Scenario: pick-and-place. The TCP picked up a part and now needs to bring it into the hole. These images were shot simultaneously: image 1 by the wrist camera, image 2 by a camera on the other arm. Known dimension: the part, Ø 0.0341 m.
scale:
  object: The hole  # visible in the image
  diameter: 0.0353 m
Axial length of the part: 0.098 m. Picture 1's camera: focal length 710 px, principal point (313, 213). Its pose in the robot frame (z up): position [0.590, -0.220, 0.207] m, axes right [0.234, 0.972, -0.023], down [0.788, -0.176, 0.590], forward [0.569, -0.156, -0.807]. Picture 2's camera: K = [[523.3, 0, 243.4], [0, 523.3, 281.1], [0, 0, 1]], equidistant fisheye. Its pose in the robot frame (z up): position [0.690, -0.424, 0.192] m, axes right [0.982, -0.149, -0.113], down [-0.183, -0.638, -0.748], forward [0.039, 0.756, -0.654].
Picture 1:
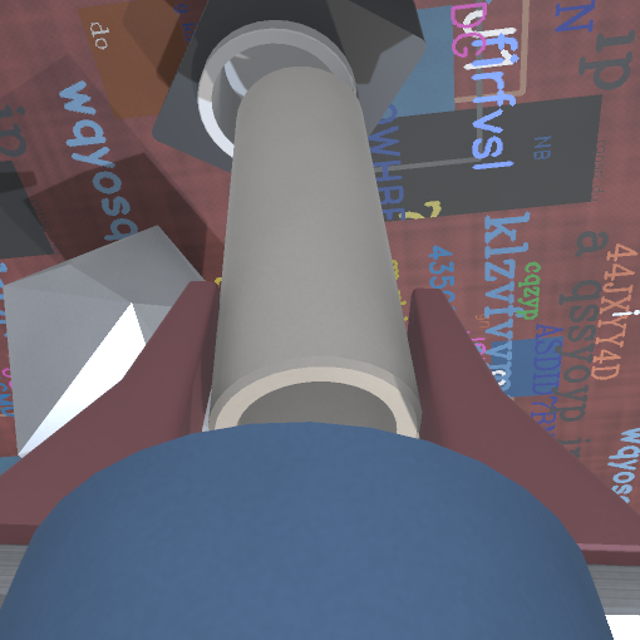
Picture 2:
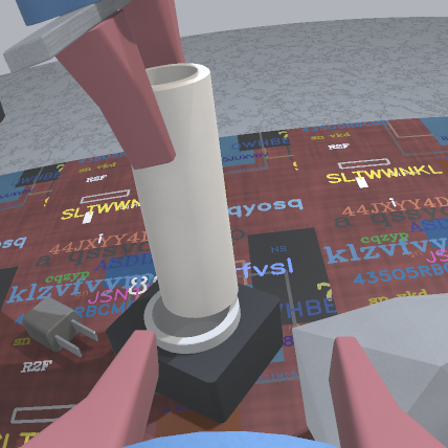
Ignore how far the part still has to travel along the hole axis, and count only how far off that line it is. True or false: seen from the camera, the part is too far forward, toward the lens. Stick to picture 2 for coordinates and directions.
False
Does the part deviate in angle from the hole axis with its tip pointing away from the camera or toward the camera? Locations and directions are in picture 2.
Toward
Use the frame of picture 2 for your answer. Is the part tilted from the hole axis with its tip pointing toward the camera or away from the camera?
Toward
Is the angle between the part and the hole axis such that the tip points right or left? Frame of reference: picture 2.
Left
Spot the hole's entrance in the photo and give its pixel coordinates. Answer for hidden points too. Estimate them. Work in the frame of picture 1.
(277, 105)
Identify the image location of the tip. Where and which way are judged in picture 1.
(300, 124)
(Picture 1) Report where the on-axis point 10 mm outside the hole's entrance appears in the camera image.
(274, 123)
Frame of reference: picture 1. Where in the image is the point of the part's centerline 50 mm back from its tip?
(306, 242)
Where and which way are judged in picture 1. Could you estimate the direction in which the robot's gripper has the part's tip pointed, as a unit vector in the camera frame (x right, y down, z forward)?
[-0.04, -0.60, 0.80]
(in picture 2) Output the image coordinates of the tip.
(200, 292)
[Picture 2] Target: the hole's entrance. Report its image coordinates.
(190, 308)
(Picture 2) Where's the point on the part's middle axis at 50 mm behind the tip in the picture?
(181, 193)
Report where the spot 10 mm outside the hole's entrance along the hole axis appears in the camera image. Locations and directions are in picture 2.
(186, 291)
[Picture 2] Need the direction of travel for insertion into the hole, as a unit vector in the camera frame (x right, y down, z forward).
[0.11, 0.75, 0.65]
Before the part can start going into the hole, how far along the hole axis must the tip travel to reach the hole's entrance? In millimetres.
3 mm
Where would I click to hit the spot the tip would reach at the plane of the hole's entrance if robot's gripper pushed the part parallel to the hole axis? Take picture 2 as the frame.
(201, 298)
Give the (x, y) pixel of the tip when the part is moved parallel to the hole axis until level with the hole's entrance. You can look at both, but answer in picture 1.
(300, 118)
